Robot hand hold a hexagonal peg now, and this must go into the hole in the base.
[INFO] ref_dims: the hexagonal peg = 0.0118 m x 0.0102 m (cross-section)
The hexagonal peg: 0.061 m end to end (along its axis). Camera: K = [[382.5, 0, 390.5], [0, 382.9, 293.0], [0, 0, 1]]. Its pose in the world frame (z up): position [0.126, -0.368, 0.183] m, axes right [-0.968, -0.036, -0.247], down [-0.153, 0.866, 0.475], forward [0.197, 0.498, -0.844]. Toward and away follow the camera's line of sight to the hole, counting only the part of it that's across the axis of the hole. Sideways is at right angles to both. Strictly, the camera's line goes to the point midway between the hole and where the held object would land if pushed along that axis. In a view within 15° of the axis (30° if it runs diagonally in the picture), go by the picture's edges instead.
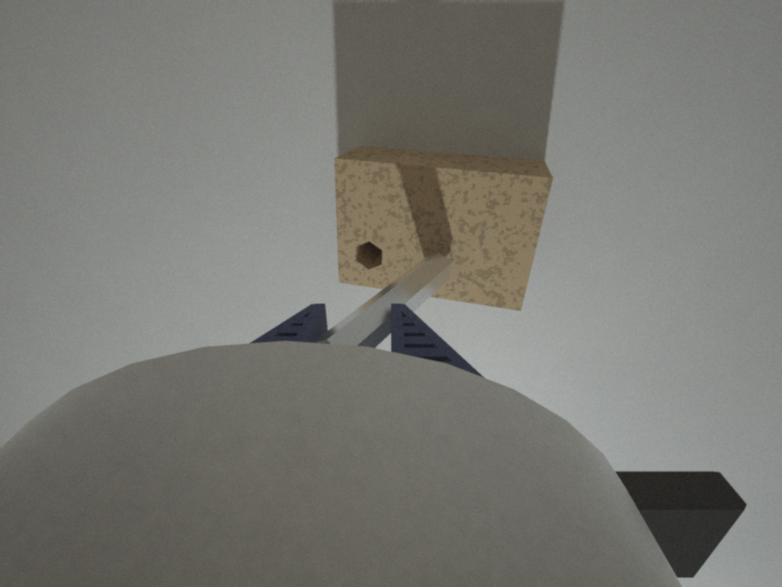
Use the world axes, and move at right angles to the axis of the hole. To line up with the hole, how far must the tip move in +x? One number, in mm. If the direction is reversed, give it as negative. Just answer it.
27.3

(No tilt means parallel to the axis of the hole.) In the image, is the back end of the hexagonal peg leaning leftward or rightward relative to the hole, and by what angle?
Leftward, 16°

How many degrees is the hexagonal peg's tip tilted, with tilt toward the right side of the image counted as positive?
16°

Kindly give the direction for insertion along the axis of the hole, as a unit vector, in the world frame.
[0.00, 0.00, -1.00]

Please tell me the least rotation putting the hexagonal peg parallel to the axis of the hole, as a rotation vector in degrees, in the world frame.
[1, -18, 0]

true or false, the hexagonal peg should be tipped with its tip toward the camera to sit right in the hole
false

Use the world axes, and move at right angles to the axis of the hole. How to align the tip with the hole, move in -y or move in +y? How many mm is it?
0.9 mm +y

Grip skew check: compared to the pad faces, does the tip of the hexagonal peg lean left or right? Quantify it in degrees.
32° right

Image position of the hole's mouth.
[369, 255]

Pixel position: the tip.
[437, 267]

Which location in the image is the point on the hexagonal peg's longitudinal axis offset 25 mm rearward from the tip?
[403, 296]

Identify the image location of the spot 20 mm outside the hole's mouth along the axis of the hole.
[351, 278]

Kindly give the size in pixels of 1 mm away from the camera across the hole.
2.3

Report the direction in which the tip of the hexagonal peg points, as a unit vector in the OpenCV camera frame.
[0.53, -0.42, 0.74]

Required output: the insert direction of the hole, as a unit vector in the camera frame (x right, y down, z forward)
[0.25, -0.48, 0.84]

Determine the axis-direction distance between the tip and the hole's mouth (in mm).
3.5

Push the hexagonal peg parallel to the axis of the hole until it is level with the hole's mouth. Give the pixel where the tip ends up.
[439, 263]

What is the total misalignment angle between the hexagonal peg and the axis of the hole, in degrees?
18
